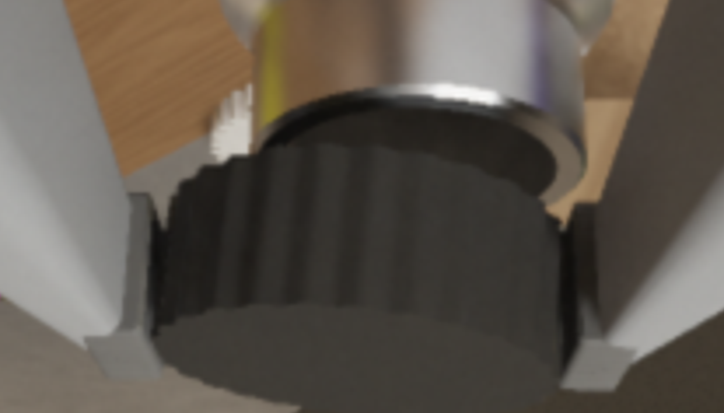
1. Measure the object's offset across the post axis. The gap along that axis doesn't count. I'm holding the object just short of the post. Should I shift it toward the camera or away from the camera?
I should shift it away from the camera.
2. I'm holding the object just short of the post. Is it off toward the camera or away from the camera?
It's off toward the camera.
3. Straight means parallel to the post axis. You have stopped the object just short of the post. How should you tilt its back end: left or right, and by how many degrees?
Right, 4°
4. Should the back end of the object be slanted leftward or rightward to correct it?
It should be slanted rightward.
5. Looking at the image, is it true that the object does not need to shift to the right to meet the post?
No
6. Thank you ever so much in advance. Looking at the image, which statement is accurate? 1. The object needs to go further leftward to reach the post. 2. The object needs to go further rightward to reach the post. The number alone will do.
2
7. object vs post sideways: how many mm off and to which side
5.6 mm, left
